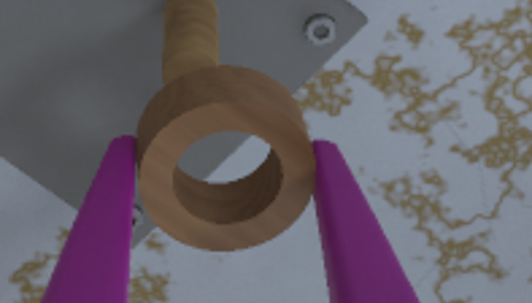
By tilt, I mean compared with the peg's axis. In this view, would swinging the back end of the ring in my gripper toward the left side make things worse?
No
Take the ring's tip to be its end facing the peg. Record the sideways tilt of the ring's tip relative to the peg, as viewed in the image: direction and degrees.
Left, 5°
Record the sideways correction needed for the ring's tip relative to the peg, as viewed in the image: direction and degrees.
Right, 5°
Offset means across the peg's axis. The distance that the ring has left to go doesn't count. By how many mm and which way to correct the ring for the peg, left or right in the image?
4 mm left
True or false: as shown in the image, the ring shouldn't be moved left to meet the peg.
False
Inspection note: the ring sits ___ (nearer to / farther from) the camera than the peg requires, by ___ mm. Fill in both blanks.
Farther from, 3 mm
